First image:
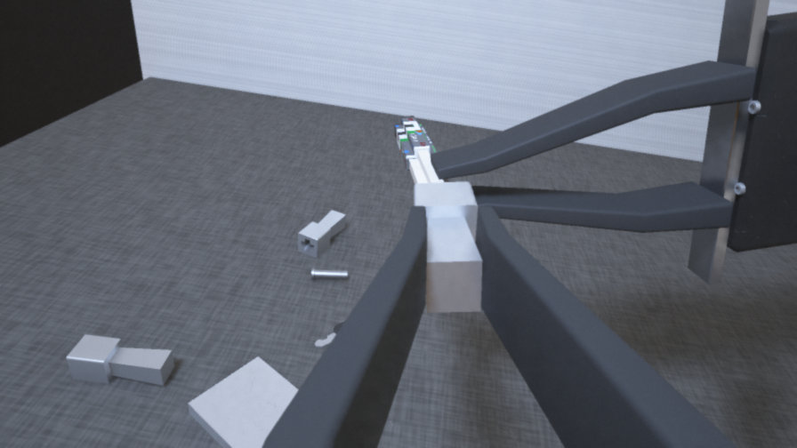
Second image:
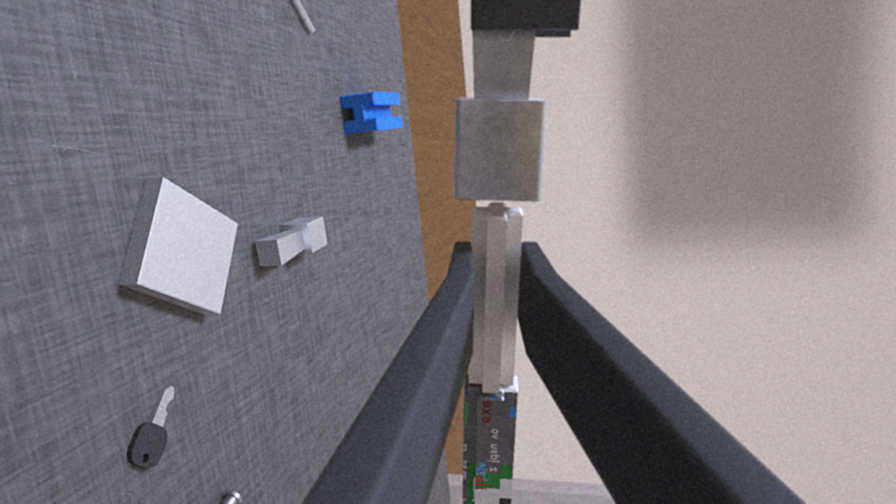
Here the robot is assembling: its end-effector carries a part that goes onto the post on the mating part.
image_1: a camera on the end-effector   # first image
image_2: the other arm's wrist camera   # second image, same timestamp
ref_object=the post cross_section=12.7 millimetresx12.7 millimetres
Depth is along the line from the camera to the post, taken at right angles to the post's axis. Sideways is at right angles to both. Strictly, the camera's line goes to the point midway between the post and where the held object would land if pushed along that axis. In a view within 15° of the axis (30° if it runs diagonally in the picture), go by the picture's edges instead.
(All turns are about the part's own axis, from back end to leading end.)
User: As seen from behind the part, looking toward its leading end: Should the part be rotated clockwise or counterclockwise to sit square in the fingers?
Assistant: clockwise
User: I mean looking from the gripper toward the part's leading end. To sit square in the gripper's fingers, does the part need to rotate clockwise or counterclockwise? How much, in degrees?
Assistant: 3° clockwise
